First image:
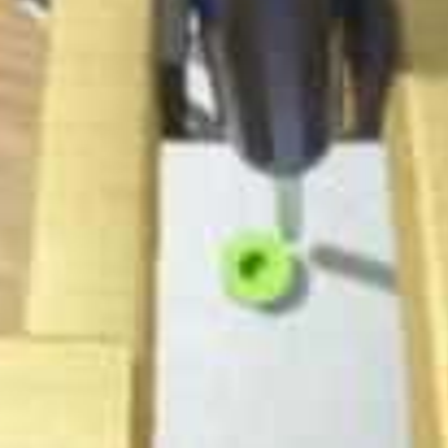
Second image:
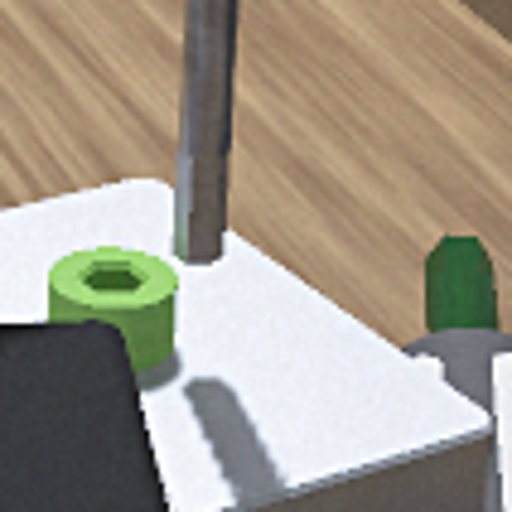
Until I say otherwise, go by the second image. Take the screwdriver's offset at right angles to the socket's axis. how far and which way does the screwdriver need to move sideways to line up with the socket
7.2 mm left

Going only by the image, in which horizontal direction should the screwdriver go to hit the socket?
Leftward

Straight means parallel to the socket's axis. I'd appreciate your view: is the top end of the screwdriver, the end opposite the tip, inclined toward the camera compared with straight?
No

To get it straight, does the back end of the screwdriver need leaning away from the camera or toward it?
Toward the camera

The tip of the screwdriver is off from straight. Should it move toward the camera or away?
away

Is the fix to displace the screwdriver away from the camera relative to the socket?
Yes

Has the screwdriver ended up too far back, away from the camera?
No

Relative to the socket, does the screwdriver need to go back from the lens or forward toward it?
Back from the lens, 1.6 mm.
